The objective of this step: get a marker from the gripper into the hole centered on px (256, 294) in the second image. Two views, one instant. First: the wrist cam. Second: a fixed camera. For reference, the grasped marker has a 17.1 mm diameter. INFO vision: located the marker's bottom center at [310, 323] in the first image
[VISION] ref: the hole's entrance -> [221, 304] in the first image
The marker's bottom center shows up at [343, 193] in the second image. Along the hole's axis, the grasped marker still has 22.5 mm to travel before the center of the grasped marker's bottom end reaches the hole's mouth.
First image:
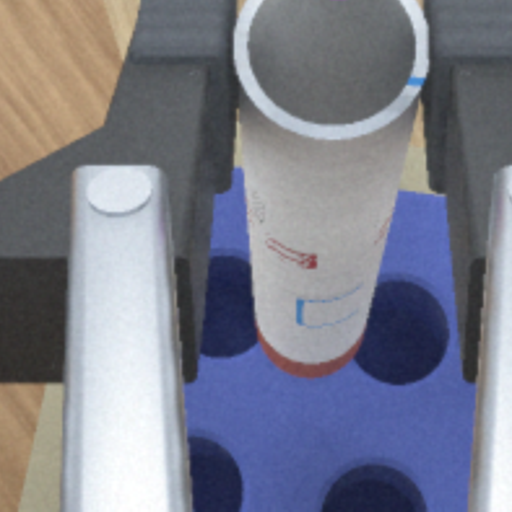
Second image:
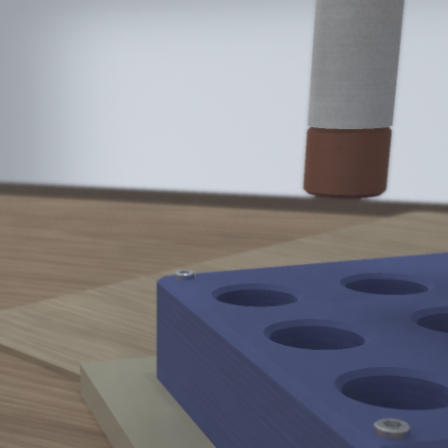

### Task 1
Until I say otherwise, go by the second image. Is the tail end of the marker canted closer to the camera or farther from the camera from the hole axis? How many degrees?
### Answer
1 degree farther
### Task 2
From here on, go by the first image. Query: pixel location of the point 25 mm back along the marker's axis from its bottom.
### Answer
[313, 289]
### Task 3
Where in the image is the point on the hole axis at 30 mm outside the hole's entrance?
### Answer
[209, 264]
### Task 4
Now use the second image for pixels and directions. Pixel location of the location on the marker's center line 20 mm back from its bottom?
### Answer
[351, 98]
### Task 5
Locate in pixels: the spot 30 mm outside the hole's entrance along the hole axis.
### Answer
[260, 161]
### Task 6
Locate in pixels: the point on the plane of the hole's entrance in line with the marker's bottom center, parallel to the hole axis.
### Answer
[337, 294]
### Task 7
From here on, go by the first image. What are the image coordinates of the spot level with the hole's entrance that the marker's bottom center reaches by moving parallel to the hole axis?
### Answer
[311, 350]
